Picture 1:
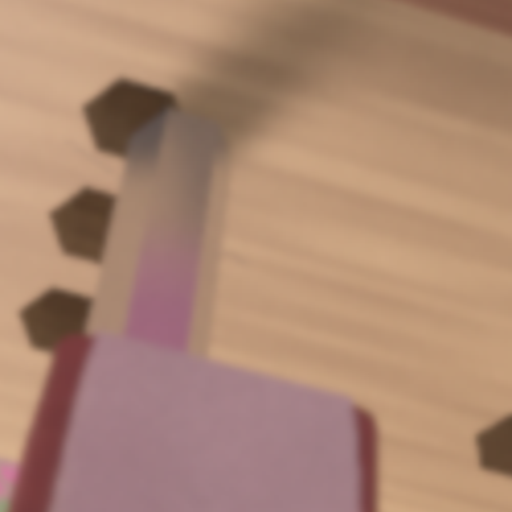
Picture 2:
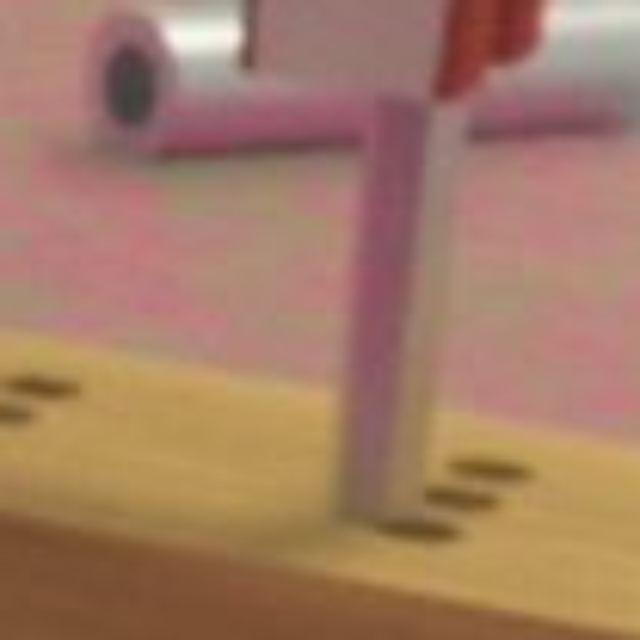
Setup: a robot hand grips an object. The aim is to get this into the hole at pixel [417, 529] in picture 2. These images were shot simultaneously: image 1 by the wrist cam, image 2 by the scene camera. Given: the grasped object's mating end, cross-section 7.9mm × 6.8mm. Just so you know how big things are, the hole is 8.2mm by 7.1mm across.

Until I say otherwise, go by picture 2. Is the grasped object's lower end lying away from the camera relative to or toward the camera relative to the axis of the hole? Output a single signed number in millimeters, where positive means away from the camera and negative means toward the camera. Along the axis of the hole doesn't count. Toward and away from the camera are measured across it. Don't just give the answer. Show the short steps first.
Picture 2: tip at (372, 515), hole at (417, 529)
Picture 1: tip at (182, 148), hole at (134, 122)
Let g be the gap along the axis, d the offset away from picture 2's camera, and s the offset to the right in picture 2
s ≈ -3.6 mm
In picture 2 it looks 0.7 mm out along the axis: 0.96 g + 0.27 d = 0.7
In picture 1 it looks 1.1 mm out along the axis: 0.58 g + 0.8 d + 0.14 s = 1.1
Solving: g = 0.2 mm, d = 1.9 mm
So: +1.9
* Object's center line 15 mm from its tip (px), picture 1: (159, 279)
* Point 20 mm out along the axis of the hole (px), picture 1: (92, 304)
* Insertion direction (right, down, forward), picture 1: [0.02, -0.50, 0.86]
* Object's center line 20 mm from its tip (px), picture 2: (399, 266)
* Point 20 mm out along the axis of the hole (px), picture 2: (447, 279)
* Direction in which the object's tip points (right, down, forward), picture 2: [-0.07, 0.96, 0.27]
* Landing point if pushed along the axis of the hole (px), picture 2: (371, 517)
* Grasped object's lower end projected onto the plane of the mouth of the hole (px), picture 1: (182, 146)
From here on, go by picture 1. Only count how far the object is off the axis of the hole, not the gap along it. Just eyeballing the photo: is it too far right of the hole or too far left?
It's too far right.
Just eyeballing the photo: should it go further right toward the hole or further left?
It should go further left.
